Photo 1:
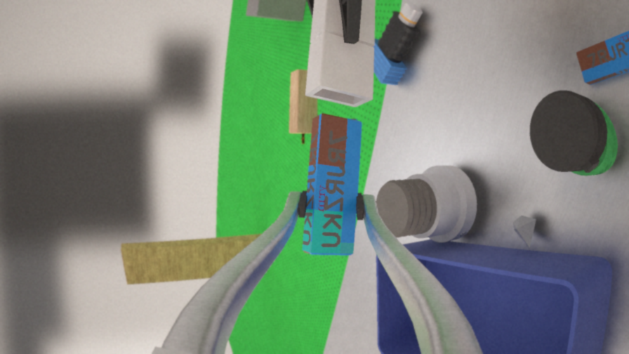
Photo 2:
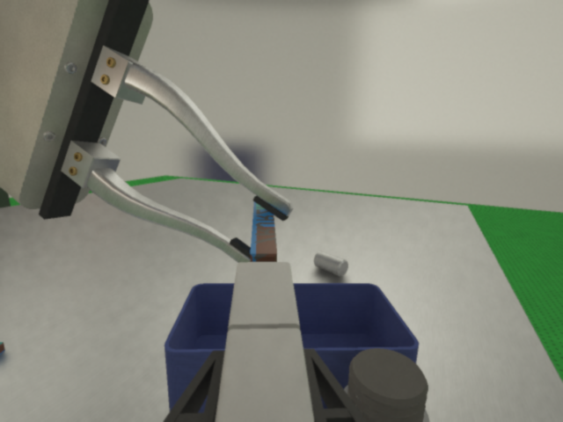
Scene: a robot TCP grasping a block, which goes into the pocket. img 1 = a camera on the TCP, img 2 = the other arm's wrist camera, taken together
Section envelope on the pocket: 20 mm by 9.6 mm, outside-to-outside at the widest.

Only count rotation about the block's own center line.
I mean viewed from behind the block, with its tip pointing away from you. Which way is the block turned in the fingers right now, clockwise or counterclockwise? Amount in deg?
clockwise, 27°
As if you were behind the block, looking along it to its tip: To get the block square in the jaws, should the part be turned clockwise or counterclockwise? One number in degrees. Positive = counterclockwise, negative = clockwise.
27
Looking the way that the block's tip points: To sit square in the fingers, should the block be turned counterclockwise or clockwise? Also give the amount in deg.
counterclockwise, 27°
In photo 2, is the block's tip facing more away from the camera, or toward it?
toward
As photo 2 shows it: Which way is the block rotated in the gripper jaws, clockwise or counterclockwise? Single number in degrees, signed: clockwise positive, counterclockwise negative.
-27
